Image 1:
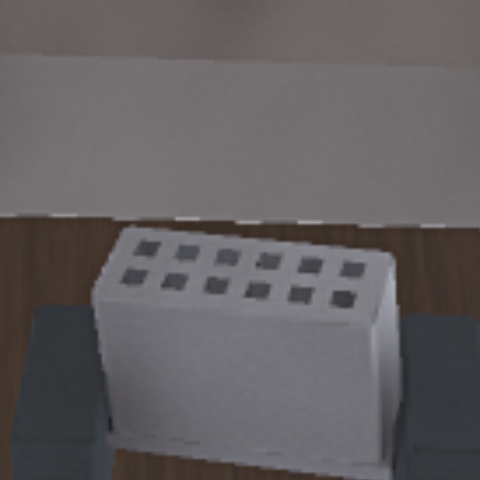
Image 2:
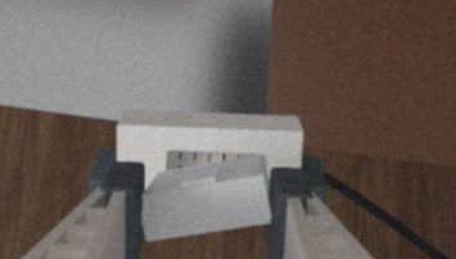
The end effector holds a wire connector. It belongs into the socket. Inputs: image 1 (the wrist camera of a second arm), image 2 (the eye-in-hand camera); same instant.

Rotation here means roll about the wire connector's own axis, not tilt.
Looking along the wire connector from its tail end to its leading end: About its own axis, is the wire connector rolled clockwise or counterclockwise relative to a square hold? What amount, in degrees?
counterclockwise, 14°
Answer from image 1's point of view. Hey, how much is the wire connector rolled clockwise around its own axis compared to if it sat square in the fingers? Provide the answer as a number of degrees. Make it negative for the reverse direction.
+14
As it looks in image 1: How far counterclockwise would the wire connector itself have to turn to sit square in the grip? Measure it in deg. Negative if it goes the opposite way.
+14
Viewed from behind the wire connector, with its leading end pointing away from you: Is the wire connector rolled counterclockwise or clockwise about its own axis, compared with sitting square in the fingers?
counterclockwise
